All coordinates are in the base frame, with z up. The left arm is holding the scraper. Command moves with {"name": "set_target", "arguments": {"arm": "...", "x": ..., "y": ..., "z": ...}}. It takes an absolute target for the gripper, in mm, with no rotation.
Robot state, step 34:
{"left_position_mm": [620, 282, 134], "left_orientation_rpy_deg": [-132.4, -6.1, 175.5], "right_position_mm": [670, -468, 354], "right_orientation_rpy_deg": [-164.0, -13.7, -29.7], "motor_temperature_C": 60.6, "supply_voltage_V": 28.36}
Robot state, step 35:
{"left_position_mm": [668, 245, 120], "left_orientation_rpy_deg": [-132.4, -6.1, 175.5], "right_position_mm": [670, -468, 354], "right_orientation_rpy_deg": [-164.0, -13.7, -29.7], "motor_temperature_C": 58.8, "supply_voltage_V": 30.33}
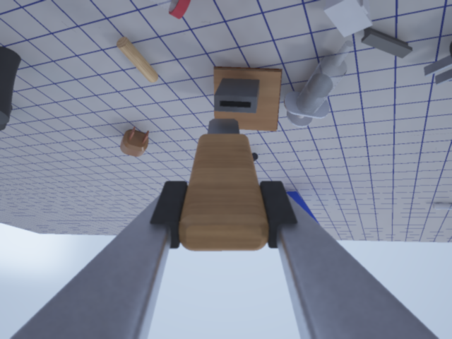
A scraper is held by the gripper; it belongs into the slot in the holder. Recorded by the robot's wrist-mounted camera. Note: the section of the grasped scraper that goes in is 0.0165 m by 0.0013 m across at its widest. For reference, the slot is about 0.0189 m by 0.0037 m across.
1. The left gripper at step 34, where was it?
[620, 282, 134]
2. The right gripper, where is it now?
[670, -468, 354]
